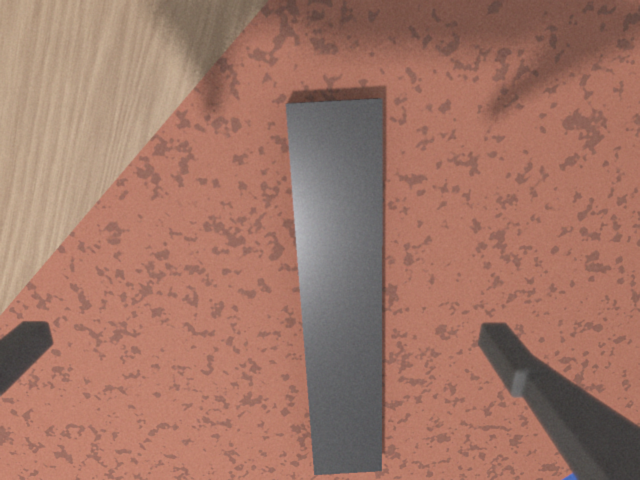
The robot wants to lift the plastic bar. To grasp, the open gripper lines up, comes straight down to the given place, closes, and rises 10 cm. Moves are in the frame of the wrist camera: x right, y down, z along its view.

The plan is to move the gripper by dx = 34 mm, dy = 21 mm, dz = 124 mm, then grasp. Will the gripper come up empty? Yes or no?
No

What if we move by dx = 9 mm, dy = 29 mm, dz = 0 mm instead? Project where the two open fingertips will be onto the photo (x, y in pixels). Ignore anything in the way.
(89, 451) and (514, 449)

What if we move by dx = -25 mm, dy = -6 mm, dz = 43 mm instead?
(59, 287) and (360, 289)

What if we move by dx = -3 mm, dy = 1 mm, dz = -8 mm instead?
(15, 344) and (479, 345)

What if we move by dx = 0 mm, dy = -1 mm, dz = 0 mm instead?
(51, 328) and (477, 329)

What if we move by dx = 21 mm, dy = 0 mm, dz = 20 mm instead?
(167, 317) and (522, 318)

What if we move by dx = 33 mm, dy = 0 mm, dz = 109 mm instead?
(256, 284) and (459, 285)

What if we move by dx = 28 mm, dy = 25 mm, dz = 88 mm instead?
(239, 342) and (465, 342)
